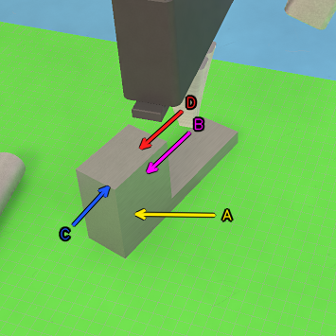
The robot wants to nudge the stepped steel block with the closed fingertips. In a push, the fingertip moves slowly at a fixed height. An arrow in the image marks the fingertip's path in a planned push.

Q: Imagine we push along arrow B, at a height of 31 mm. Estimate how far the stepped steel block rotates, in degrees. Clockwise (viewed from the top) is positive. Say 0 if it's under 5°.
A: 0
